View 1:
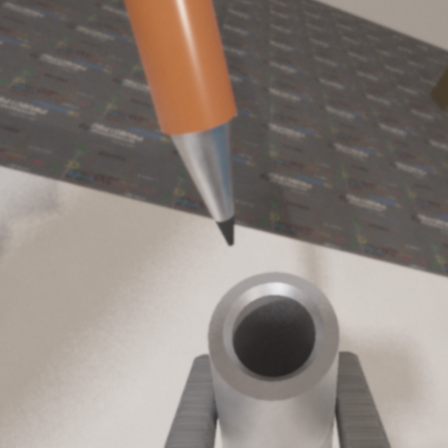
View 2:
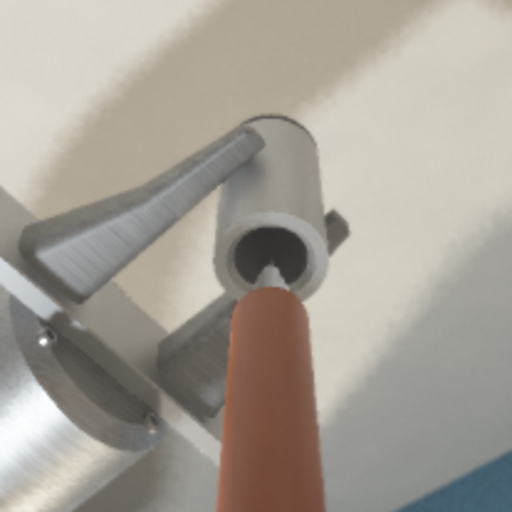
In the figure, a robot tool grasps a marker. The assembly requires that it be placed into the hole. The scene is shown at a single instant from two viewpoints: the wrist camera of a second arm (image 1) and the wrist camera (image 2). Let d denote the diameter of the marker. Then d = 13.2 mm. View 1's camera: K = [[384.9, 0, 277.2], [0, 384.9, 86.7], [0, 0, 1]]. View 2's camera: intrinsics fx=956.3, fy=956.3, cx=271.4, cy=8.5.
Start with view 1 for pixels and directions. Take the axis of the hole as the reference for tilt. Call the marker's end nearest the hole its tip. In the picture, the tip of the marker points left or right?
right

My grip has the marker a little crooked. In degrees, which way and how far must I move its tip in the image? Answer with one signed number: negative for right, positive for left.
8°

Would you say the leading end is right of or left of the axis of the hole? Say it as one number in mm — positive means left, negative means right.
+7.0

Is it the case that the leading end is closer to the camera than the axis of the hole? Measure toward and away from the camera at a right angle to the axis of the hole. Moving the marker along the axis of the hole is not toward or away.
no

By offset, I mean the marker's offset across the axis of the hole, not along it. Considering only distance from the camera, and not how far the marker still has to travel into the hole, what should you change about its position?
Move it closer to the camera

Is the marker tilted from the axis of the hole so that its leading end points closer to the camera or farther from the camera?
closer

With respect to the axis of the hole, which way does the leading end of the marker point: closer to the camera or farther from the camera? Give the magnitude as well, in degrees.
9 degrees closer
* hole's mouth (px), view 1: [273, 326]
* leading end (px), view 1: [231, 244]
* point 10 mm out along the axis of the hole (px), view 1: [272, 289]
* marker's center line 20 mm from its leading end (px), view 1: [207, 149]
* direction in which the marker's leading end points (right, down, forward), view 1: [0.18, 0.95, 0.26]
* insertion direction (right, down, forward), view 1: [0.02, 0.92, 0.40]
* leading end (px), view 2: [270, 262]
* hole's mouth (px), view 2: [271, 262]
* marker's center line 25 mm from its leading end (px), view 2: [270, 320]
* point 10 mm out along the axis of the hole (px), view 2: [271, 290]
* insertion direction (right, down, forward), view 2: [0.00, -0.35, 0.94]
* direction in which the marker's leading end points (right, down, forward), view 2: [0.00, -0.14, 0.99]
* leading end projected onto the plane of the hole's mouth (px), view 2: [269, 221]
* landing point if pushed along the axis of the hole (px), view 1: [236, 297]

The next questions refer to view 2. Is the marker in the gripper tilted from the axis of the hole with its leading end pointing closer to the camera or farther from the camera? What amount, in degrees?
12 degrees farther

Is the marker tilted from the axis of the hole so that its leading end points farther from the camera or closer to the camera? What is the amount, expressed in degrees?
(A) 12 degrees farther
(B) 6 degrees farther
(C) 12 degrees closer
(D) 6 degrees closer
A
